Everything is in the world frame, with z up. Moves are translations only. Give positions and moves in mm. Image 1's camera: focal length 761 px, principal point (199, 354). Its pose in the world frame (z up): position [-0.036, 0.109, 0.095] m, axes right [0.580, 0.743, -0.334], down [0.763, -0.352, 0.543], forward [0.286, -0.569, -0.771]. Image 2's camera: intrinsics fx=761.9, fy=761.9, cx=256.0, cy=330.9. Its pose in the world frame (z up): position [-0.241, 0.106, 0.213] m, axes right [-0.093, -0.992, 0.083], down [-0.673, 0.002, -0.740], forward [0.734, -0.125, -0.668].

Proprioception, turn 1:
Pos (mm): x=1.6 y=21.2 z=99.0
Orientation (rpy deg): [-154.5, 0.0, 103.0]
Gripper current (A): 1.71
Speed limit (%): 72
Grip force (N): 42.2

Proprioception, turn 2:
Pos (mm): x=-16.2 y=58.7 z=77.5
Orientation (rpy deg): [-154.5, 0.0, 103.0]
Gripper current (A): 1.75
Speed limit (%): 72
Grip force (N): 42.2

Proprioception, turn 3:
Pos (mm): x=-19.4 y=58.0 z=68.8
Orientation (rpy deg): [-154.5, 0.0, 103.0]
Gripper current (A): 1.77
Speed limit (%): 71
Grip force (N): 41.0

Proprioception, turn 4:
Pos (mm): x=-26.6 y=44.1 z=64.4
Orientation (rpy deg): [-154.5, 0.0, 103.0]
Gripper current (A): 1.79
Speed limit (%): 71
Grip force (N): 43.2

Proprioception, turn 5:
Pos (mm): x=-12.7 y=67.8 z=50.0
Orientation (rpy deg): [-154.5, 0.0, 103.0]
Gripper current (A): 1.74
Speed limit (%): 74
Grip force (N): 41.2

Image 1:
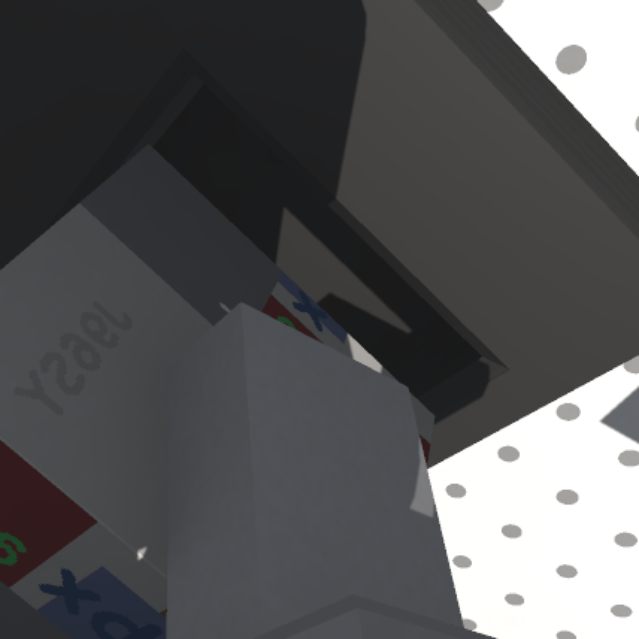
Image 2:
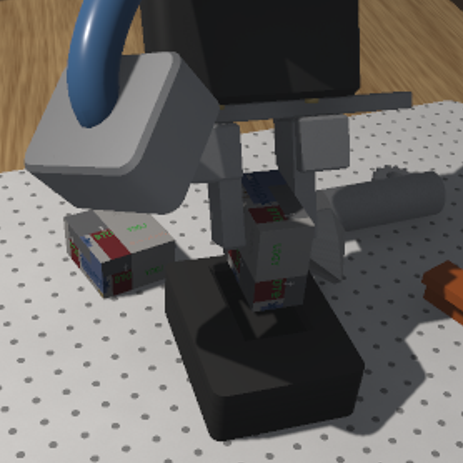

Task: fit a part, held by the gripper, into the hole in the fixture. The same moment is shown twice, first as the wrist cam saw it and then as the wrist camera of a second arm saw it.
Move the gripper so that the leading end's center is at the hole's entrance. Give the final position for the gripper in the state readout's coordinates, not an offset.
x=-12.1 y=67.7 z=39.9
